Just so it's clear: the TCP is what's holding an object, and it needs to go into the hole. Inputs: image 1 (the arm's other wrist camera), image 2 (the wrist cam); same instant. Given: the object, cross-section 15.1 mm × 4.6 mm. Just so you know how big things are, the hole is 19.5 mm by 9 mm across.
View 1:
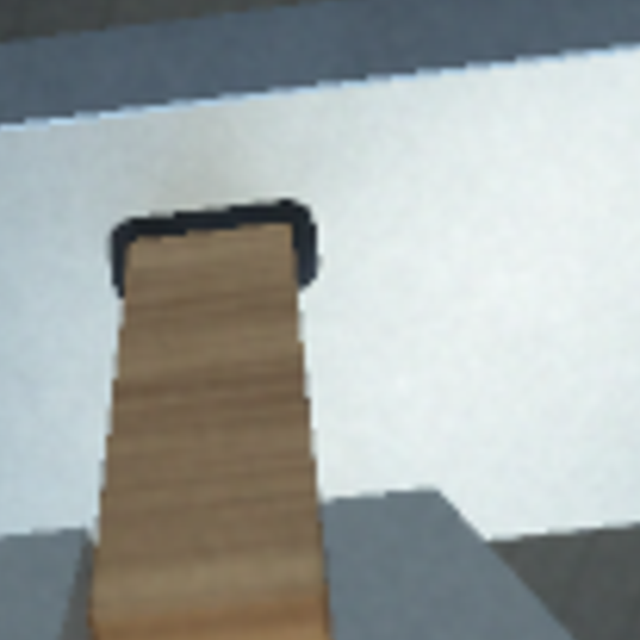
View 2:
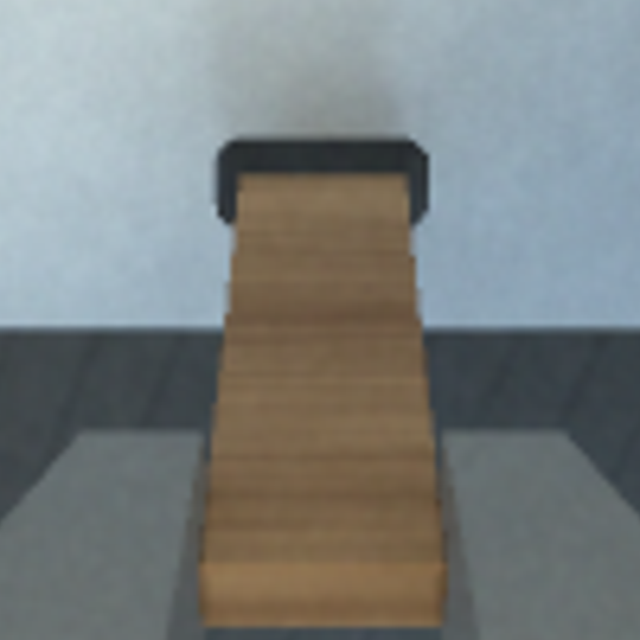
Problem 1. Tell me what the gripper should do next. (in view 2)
It's lined up and straight, so push it straight in.
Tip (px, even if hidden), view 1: (211, 253)
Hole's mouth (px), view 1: (213, 255)
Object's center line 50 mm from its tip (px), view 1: (211, 483)
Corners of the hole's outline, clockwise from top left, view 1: (103, 221), (312, 195), (322, 288), (117, 313)
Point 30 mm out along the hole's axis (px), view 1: (213, 377)
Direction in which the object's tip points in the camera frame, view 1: [0.00, -0.50, 0.87]
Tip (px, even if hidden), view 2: (322, 197)
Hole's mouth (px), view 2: (322, 185)
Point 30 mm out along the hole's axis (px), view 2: (321, 313)
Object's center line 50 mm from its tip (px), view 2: (322, 441)
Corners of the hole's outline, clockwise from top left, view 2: (214, 137), (430, 137), (427, 232), (216, 232)
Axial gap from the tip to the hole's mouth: 1.5 mm
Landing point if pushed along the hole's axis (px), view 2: (322, 192)
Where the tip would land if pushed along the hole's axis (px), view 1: (211, 248)
